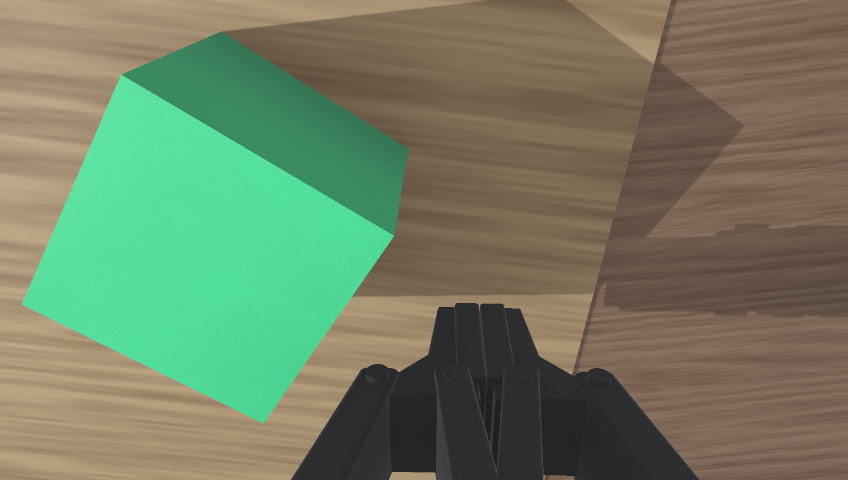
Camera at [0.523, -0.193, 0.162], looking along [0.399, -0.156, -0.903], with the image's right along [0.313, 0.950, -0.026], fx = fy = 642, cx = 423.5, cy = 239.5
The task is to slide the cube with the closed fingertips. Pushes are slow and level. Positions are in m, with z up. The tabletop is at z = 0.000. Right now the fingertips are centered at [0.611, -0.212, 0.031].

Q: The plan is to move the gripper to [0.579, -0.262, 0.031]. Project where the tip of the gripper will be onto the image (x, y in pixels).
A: [232, 286]

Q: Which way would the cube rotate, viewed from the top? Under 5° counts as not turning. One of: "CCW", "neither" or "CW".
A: CW

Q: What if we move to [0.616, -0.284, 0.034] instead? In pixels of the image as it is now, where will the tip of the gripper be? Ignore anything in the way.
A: [216, 433]

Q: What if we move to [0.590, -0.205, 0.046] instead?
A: [483, 293]
